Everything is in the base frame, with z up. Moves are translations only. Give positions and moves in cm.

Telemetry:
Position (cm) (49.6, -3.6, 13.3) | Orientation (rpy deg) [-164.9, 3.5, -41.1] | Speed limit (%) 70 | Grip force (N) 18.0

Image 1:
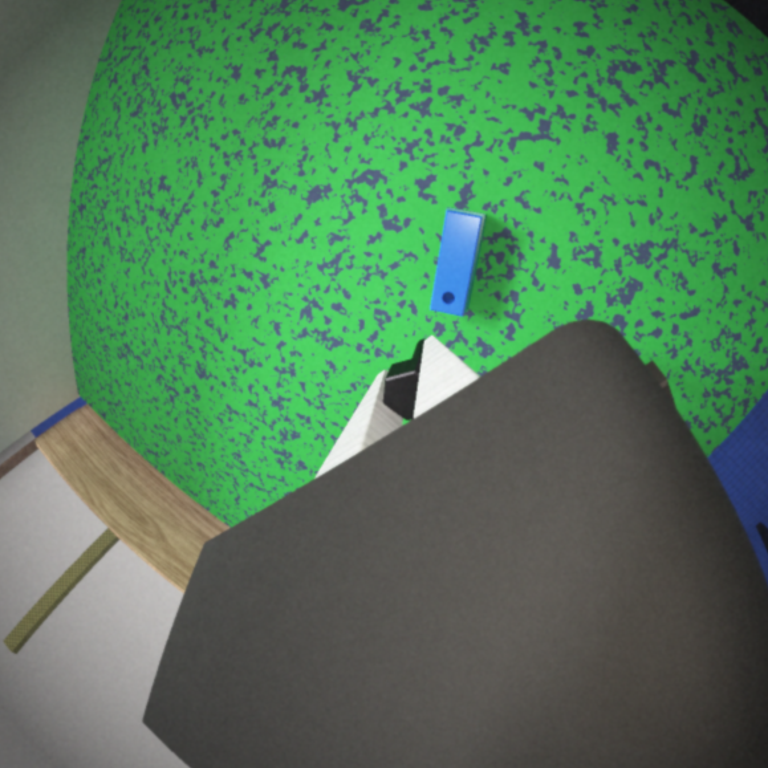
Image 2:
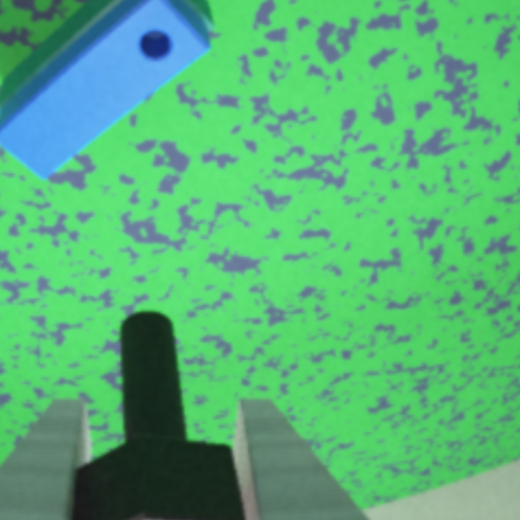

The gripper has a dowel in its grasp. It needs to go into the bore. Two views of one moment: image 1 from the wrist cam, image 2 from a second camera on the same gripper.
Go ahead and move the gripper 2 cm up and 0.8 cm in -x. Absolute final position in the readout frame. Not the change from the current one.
(48.8, -3.6, 15.3)

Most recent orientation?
[-164.9, 3.5, -41.1]
